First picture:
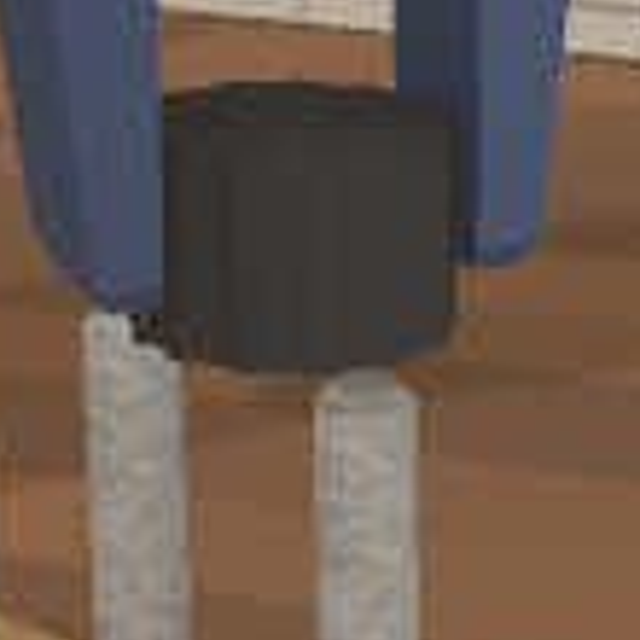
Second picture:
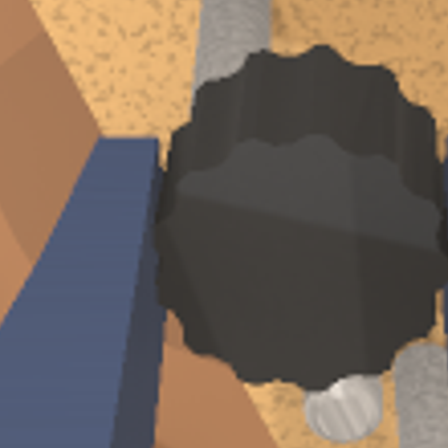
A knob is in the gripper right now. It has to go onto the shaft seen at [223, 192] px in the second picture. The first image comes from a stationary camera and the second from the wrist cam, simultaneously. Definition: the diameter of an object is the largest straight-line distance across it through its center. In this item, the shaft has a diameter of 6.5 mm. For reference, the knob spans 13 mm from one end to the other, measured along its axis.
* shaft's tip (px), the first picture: [363, 382]
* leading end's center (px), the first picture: [292, 327]
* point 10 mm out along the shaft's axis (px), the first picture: [360, 233]
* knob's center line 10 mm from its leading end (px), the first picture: [293, 171]
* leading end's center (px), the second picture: [306, 170]
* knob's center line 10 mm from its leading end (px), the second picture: [302, 241]
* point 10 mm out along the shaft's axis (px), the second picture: [219, 259]
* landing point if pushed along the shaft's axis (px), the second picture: [306, 131]
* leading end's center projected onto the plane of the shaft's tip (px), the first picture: [294, 419]
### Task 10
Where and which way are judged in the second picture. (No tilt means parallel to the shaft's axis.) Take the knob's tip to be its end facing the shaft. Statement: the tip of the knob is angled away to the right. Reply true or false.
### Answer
true
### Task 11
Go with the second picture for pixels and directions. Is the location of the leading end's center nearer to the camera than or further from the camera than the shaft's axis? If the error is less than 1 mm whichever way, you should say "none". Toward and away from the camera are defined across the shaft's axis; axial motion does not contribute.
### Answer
nearer
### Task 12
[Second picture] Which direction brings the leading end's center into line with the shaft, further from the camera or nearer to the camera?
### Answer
further
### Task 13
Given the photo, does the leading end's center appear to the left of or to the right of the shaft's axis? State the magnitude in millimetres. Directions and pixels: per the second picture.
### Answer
6.1 mm right
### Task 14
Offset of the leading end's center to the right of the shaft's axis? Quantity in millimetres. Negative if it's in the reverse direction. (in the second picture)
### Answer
6.1
